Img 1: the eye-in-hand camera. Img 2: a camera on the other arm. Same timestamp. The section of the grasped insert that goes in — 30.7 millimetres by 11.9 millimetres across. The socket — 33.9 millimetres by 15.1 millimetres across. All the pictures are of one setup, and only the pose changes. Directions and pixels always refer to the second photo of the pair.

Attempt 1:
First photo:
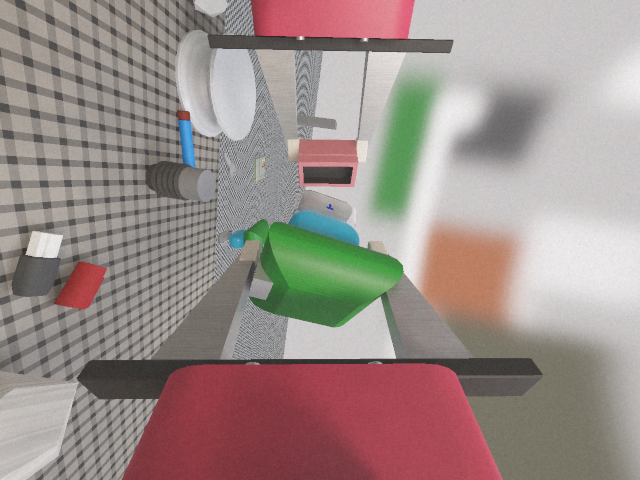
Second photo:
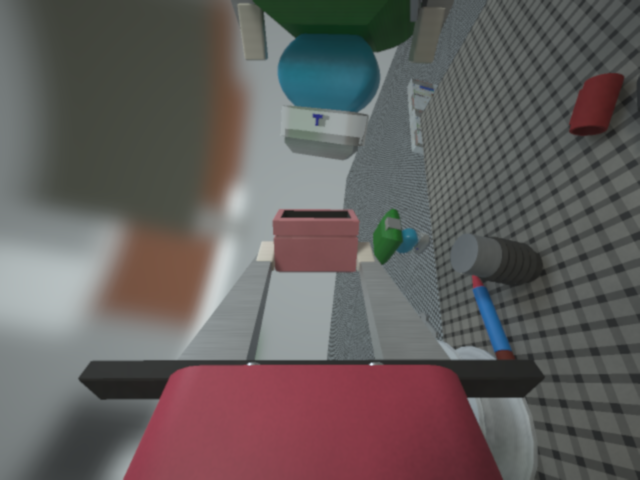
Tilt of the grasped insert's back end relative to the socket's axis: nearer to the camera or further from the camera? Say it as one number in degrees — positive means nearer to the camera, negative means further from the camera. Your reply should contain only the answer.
+3.4
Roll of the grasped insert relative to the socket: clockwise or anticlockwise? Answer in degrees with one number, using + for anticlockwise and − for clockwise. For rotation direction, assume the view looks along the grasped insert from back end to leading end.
-19.1
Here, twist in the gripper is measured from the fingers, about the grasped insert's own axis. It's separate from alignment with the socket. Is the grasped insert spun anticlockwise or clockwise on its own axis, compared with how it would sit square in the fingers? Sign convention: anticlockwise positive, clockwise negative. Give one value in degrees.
-19.3
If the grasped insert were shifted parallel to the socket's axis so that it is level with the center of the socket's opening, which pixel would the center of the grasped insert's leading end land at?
[320, 215]

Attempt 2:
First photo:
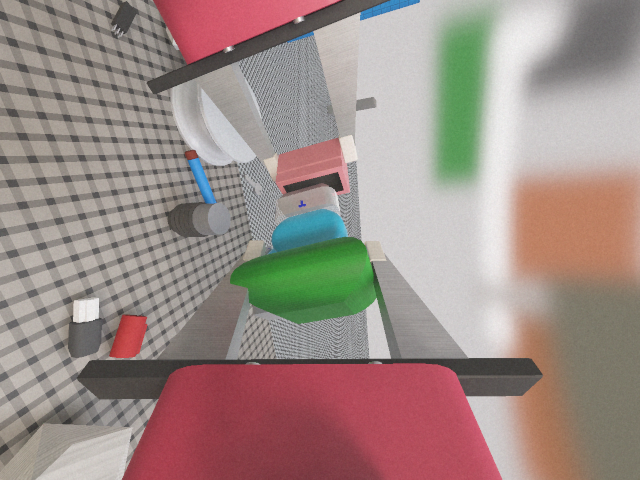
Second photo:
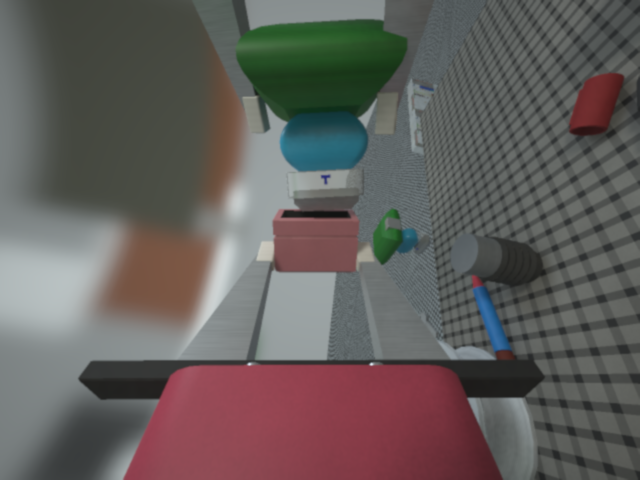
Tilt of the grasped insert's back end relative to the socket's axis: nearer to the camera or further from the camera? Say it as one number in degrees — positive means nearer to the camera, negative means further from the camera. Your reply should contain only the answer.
-6.9
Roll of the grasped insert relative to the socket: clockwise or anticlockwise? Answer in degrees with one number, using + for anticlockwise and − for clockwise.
-0.7
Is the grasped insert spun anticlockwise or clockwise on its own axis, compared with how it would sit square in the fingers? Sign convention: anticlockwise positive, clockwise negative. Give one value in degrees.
+17.5
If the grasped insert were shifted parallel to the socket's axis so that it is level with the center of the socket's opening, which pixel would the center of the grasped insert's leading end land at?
[326, 214]

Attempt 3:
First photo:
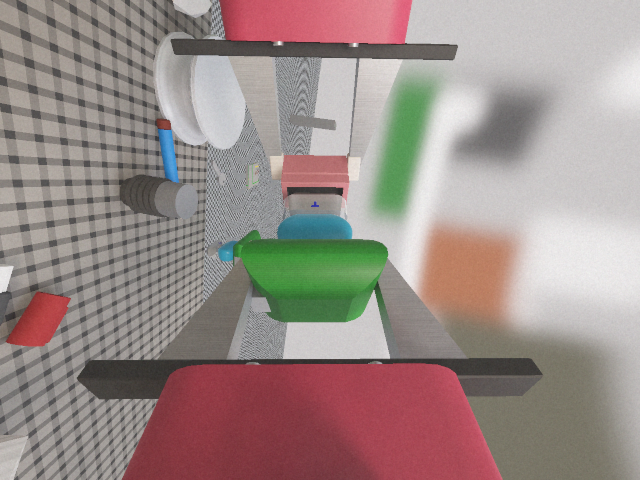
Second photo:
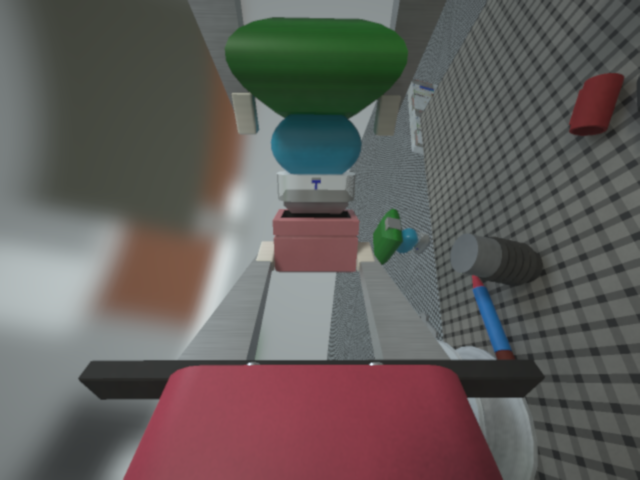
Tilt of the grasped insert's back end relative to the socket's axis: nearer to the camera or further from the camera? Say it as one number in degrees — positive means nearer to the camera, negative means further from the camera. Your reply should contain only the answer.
0.0
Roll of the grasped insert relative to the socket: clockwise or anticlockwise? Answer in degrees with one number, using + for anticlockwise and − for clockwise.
0.0
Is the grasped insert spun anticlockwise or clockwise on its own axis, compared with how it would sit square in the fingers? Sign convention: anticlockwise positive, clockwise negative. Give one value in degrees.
0.0
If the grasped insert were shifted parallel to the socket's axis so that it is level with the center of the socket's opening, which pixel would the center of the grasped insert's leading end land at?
[316, 214]

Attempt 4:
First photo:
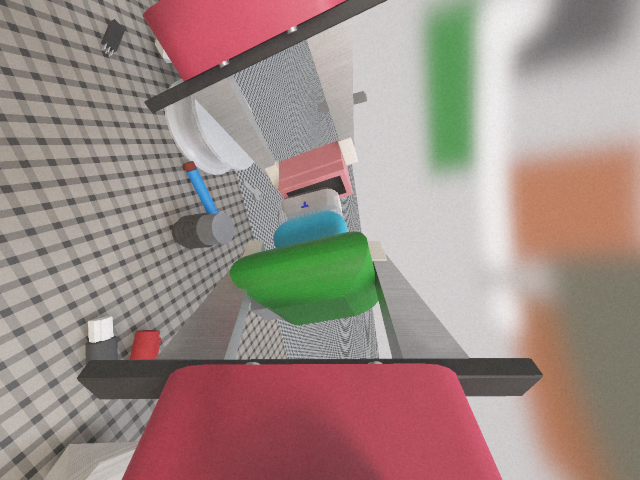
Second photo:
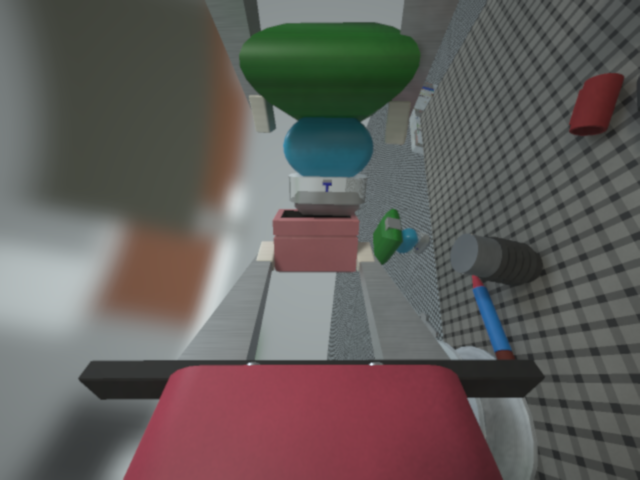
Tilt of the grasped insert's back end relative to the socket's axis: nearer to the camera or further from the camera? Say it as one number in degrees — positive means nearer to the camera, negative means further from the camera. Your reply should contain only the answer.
0.0
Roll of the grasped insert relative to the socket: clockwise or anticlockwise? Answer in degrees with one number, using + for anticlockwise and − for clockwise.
-4.0
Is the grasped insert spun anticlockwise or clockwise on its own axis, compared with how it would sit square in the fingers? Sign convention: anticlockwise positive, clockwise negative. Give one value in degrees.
+17.0
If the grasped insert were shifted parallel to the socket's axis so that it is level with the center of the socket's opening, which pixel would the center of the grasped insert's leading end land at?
[326, 214]

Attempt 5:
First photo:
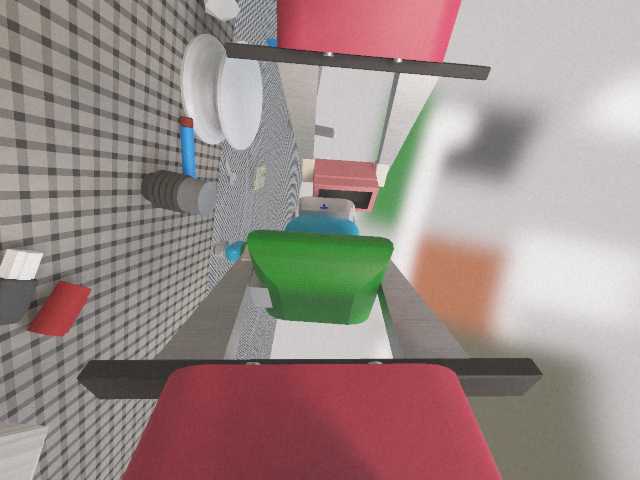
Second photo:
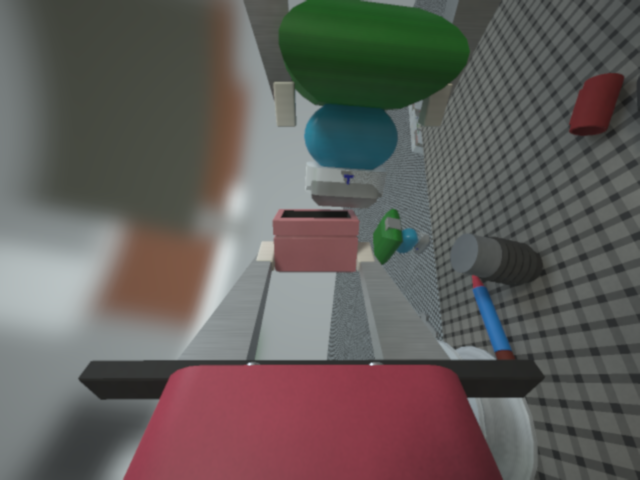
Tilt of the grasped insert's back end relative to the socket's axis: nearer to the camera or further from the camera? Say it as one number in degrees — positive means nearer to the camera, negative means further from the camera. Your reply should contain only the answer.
+4.5
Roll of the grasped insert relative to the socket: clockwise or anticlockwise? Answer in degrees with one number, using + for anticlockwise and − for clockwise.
+3.1
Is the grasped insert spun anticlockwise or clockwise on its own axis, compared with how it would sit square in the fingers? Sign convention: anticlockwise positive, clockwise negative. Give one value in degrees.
-0.2
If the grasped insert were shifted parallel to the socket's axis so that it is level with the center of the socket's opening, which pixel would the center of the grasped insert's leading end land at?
[341, 214]
